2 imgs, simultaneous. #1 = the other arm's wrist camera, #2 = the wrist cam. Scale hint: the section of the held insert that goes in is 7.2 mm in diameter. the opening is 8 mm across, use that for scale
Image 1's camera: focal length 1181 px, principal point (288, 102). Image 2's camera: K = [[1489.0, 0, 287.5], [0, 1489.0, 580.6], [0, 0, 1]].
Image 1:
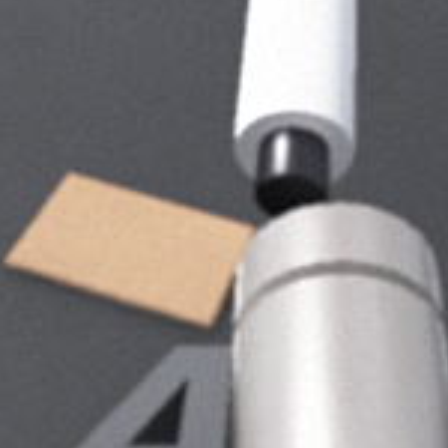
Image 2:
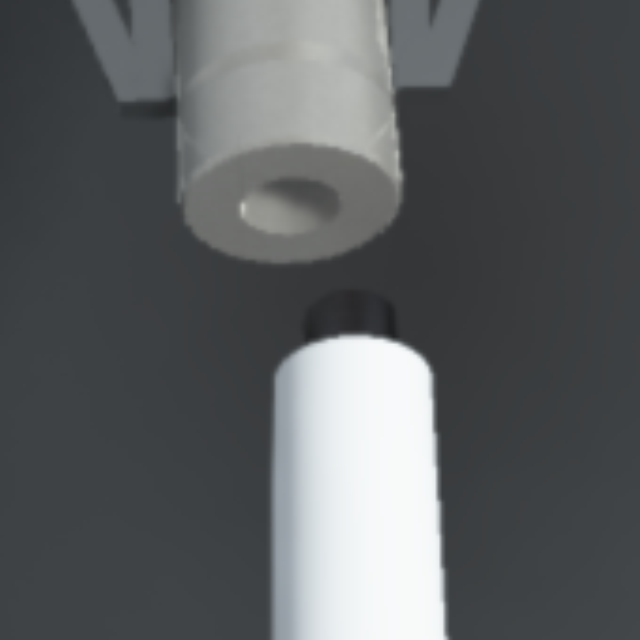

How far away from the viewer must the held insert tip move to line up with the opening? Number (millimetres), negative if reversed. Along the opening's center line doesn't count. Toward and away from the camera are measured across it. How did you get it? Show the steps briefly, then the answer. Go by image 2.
Image 2: tip at (350, 316), opening at (291, 207)
Image 1: tip at (290, 198), opening at (336, 275)
Let g be the gap along the axis, d the offset away from image 2's camera, and s the offset to the right in image 2
s ≈ 4.0 mm
In image 2 it looks 8.4 mm out along the axis: 0.84 g + 0.54 d - 0.01 s = 8.4
In image 1 it looks 7.4 mm out along the axis: 0.7 g - 0.71 d + 0.08 s = 7.4
Solving: g = 10.1 mm, d = 0.0 mm
Final answer: 0.0
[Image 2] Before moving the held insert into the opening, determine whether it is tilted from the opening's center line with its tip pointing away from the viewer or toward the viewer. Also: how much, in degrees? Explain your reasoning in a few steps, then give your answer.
Tip at (350, 316)
20 mm back along its center line: (356, 545)
If it were straight, that would be at (369, 561)
The difference has a component of 13.2 px toward the viewer
At about 4.64 px/mm, that's 13.2 / 4.64 = 2.8 mm
Its rear end leans asin(2.8 / 20) = 8° that way, so its tip points away from the viewer
Final answer: 8° away
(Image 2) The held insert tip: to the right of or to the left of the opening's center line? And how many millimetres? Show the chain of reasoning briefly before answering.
Tip at (350, 316), opening at (291, 207)
Gap along the axis ≈ 10.1 mm
Pushed straight in, it lands at (341, 203)
Its miss has a component of 50.8 px to the right
Scale that way ≈ 12.62 px/mm
Offset = 50.8 / 12.62 = 4.0 mm
Final answer: 4.0 mm right
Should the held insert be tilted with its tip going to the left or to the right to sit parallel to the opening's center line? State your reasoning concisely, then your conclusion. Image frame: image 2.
Tip at (350, 316)
20 mm back along its center line: (356, 545)
If it were straight, that would be at (369, 561)
The difference has a component of 11.9 px to the left
At about 13.92 px/mm, that's 11.9 / 13.92 = 0.9 mm
Its rear end leans asin(0.9 / 20) = 3° that way, so its tip points to the right
Final answer: Left
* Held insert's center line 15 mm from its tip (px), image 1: (297, 90)
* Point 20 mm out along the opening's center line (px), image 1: (330, 136)
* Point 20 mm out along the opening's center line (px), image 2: (305, 438)
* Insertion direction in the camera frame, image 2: [-0.05, -0.95, 0.32]
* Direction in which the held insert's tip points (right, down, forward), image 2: [0.00, -0.89, 0.45]
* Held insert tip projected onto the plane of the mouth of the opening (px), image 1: (291, 273)
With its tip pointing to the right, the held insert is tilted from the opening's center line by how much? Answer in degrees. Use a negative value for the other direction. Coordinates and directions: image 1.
-3
